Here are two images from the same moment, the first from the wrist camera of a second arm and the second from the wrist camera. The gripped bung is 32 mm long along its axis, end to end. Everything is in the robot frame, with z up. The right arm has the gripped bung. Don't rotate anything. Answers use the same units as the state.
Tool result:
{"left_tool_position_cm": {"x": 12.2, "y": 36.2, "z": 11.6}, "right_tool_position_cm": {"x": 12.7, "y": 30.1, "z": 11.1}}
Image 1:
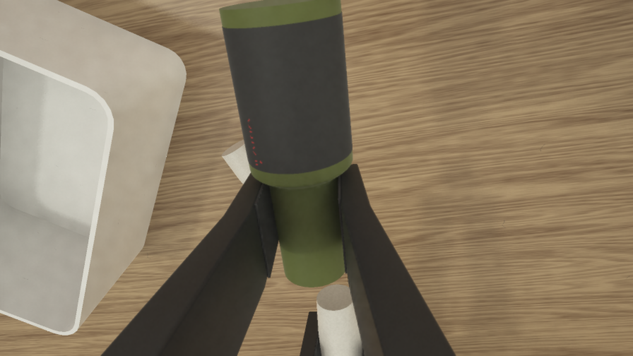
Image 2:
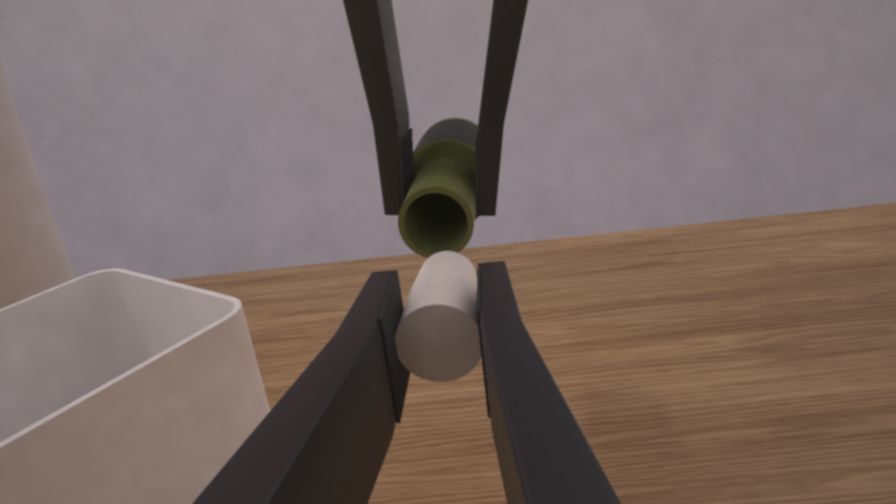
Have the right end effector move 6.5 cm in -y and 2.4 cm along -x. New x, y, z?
{"x": 10.3, "y": 23.6, "z": 11.1}
